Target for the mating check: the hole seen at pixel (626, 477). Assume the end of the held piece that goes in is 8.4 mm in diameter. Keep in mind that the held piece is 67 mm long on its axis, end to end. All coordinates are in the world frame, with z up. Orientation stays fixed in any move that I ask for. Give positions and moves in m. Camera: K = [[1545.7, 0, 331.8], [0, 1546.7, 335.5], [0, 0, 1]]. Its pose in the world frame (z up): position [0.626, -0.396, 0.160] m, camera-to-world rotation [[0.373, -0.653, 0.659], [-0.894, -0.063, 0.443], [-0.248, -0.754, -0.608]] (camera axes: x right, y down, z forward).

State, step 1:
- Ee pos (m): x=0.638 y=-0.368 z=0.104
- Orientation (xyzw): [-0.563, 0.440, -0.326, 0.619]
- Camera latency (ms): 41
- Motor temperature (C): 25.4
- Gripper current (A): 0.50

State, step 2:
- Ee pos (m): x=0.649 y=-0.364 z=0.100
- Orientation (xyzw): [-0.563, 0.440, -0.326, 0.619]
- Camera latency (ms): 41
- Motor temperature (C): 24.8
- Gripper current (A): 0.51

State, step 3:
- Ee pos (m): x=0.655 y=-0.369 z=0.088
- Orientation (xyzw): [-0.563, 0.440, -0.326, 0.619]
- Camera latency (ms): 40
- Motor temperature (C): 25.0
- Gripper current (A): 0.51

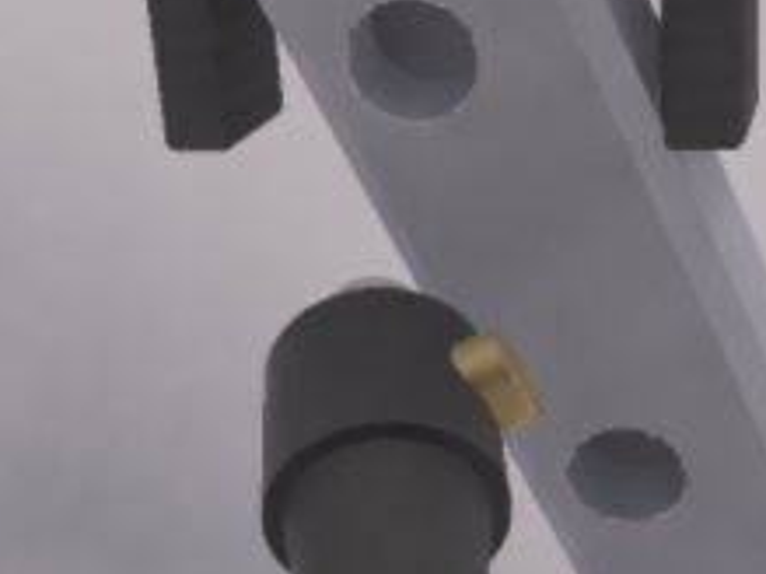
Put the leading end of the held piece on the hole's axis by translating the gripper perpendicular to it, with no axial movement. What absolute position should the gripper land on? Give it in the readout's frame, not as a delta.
x=0.656 y=-0.386 z=0.070
